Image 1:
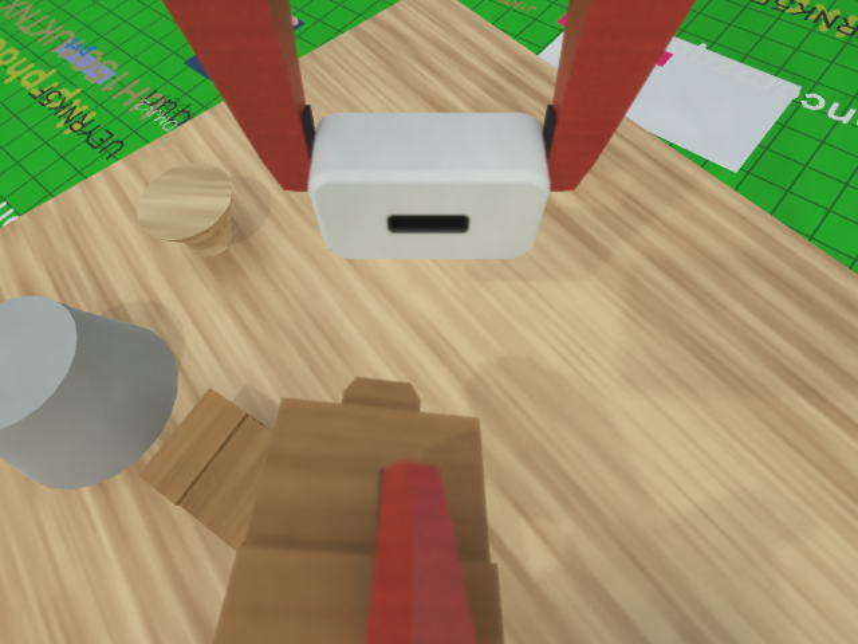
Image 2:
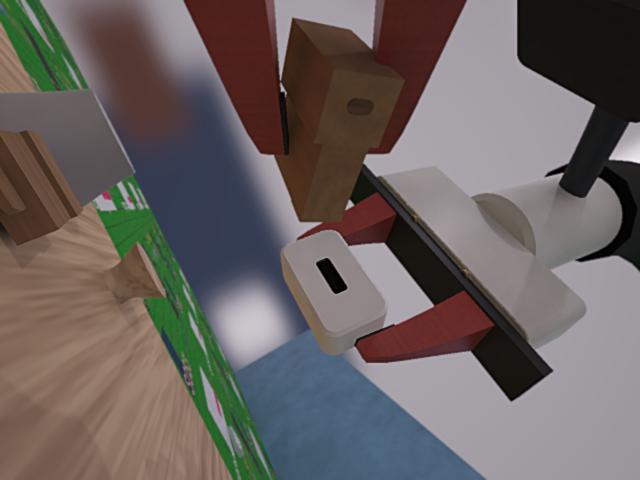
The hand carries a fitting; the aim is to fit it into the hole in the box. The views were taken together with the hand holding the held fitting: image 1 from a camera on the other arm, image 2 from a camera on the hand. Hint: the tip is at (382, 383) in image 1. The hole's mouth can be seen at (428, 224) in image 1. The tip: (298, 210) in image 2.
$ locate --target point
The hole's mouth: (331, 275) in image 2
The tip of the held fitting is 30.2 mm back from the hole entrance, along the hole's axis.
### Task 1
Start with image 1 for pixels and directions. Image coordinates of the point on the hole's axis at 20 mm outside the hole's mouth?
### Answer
(428, 314)
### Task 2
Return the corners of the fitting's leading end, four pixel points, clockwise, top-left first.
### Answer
(356, 376), (410, 382), (408, 390), (355, 384)
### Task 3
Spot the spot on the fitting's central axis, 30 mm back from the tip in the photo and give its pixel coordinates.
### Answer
(368, 554)
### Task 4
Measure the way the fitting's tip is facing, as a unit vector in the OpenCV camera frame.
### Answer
[0.01, -0.71, 0.70]
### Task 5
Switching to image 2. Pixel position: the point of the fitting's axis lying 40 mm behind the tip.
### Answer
(332, 85)
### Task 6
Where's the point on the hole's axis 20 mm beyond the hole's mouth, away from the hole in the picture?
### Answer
(332, 240)
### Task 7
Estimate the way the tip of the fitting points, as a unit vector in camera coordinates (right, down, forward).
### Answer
[-0.25, 0.72, 0.65]
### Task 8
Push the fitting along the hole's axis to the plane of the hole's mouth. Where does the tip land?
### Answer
(302, 267)
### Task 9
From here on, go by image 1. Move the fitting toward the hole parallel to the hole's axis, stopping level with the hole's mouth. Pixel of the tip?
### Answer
(389, 248)
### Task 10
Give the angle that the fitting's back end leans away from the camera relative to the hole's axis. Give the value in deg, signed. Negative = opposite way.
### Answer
-16.9
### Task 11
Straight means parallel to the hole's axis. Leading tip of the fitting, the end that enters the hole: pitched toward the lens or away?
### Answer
Away
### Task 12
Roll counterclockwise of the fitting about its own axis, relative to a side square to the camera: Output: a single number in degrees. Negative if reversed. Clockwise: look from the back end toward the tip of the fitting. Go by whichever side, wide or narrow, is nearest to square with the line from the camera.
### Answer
-3.1
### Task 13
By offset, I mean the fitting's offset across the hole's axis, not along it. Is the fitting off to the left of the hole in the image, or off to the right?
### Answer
It's off to the left.
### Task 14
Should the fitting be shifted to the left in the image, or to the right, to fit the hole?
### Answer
It should be shifted to the right.
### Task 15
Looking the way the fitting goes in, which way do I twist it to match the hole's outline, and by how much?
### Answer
Counterclockwise, 9.8°
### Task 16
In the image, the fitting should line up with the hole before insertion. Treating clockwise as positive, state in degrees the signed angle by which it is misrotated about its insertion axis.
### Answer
+9.8°
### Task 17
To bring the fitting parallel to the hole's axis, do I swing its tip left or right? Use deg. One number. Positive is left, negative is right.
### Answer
1.2
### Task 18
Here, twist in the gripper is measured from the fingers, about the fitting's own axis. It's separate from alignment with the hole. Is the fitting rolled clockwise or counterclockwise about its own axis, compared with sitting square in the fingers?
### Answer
counterclockwise
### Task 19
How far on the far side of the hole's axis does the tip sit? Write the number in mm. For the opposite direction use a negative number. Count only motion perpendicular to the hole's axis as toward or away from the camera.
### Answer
8.3
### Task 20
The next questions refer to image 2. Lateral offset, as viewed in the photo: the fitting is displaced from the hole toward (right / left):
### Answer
Left
